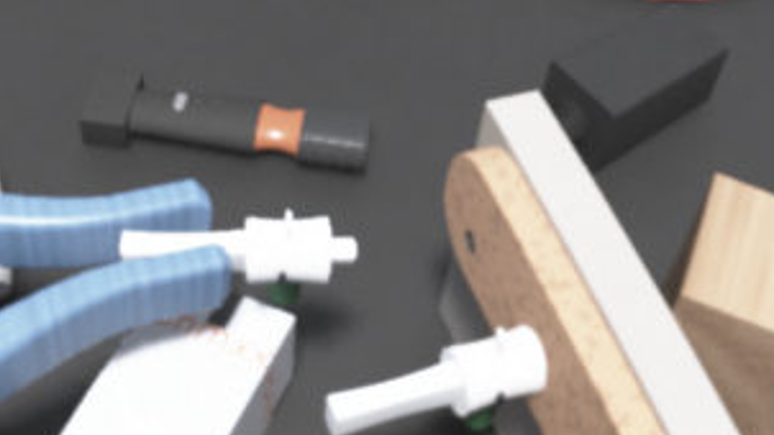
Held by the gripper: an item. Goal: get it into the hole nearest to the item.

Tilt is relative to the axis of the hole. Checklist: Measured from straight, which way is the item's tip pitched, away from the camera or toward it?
The tip is pitched 9.1° toward the camera.
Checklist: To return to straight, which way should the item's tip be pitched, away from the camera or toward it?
The tip should be pitched 9.1° away from the camera.
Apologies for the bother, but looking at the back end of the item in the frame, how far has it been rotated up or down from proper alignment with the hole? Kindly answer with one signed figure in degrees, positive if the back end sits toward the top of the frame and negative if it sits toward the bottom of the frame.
+13.9°
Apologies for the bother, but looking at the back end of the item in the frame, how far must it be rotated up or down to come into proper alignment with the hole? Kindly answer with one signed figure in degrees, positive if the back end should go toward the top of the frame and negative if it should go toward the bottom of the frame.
-13.9°
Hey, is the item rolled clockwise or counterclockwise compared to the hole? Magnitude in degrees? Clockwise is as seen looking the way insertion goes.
Can't tell exactly from this view: probably between 18.0 deg clockwise and 32.0 deg counterclockwise. I'd look again from closer, or from another side.
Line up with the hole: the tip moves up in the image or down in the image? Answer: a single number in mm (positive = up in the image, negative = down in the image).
-4
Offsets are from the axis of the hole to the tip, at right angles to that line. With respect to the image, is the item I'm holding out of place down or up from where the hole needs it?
up
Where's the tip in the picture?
(353, 250)
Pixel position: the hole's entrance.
(470, 242)
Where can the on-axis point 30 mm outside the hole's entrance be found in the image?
(314, 282)
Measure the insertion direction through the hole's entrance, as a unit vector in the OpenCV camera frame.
[0.95, -0.24, 0.21]
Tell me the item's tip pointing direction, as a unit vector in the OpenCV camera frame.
[1.00, -0.01, 0.05]
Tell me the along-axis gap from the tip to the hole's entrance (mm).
21 mm
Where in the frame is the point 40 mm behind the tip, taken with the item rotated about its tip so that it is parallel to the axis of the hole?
(135, 306)
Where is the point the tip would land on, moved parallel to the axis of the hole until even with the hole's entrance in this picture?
(462, 223)
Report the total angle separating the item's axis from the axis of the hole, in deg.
16.6 deg
